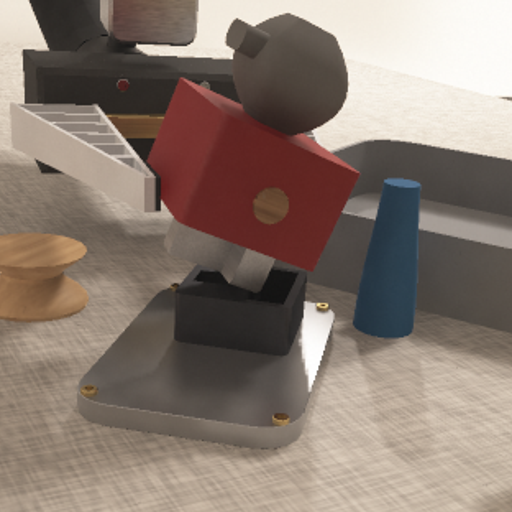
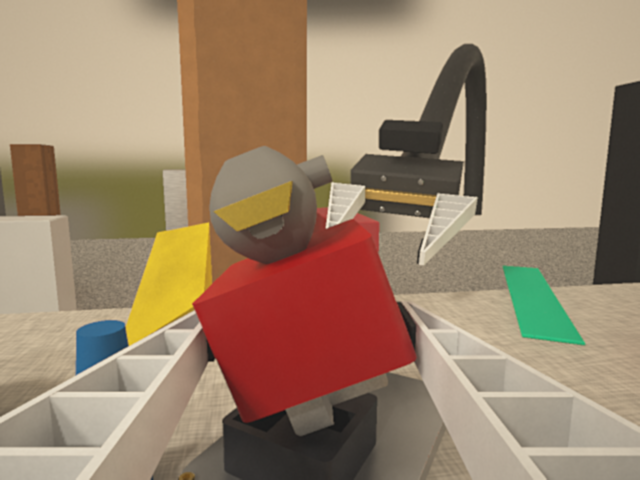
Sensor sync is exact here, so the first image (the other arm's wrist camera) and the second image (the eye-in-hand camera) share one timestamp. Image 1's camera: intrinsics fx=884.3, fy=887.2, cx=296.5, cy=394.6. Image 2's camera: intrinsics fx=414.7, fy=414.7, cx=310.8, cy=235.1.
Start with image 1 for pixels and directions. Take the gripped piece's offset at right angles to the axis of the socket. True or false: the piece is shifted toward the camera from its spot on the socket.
True
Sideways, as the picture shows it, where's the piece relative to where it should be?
Too far left
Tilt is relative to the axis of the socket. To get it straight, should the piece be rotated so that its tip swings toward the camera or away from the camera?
Away from the camera
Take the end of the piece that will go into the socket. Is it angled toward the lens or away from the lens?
Toward the lens
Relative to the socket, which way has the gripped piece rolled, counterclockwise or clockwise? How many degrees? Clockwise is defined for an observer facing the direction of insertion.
30 deg counterclockwise
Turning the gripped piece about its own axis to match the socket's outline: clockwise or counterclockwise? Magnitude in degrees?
30 deg clockwise
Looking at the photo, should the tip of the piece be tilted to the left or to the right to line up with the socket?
To the right.
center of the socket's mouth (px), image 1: [244, 281]
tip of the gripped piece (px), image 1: [206, 263]
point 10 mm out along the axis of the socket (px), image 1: [245, 252]
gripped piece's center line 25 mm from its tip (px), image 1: [237, 193]
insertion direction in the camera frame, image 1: [-0.08, 0.89, 0.45]
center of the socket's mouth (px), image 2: [303, 408]
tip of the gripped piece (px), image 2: [343, 394]
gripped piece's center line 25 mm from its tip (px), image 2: [314, 323]
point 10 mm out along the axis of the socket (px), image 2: [303, 379]
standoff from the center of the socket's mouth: 6.0 mm
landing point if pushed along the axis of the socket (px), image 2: [343, 411]
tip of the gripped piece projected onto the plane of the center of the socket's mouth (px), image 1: [205, 281]
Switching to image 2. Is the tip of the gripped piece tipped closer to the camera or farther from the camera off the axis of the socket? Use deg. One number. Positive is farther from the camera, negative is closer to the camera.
-2
